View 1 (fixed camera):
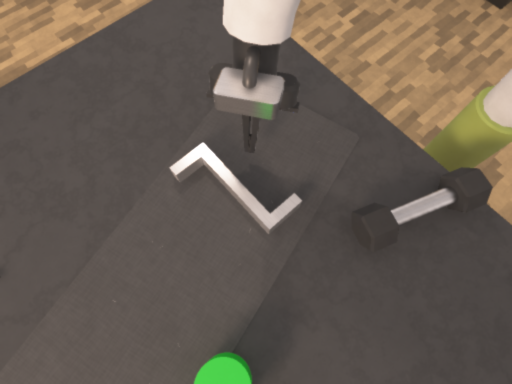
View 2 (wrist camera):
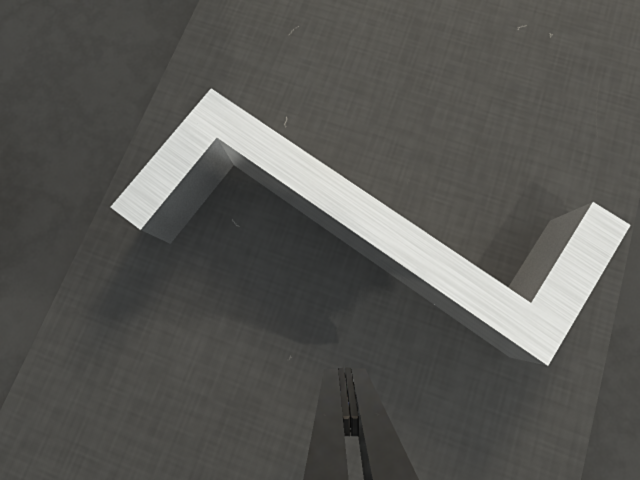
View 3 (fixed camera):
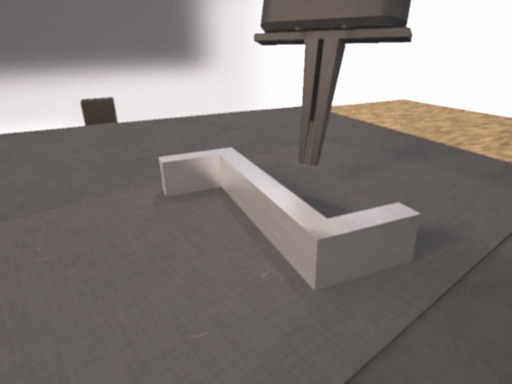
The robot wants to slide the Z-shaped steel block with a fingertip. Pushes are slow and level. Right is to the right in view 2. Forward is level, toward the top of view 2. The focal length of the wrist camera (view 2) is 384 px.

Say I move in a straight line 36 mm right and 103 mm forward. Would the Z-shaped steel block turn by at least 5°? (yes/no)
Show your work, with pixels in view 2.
The push goes from (344, 375) to (431, 105).
In view 2, it goes mostly up.
The center of mass is at (362, 224). Projected to the push's height, it's at (364, 219).
The push's line passes right of the center of mass.
Pushing up, right of the center of mass, turns it counterclockwise.
Answer: yes

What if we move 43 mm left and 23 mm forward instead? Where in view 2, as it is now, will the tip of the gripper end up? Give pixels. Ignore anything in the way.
(224, 309)

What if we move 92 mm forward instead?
(341, 132)

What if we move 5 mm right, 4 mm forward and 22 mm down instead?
(355, 356)
